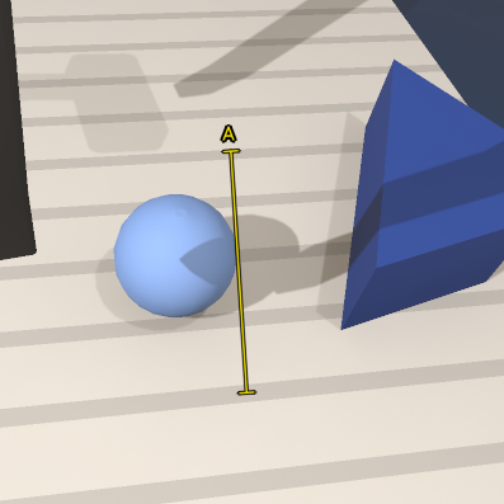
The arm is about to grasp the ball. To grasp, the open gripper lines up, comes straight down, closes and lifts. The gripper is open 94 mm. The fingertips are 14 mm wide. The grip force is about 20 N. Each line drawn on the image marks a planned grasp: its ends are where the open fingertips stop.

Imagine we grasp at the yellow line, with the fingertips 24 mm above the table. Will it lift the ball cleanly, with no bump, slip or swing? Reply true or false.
false
